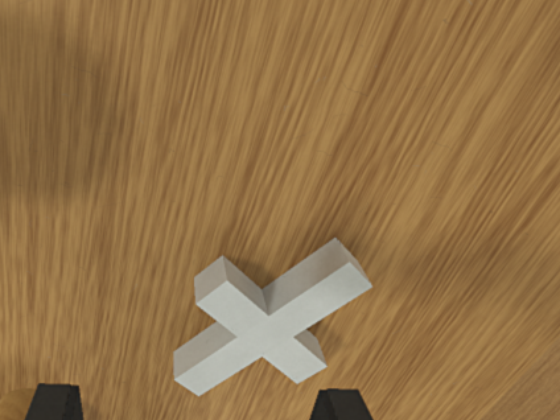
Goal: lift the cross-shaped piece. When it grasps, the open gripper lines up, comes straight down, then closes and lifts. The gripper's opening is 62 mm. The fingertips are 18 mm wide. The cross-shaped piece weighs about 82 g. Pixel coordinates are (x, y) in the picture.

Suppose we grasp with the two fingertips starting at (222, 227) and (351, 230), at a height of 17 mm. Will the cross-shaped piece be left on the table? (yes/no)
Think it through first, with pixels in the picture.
Way in: clear.
Between the pads: nothing. They close 6 mm to the side of it.
Answer: yes
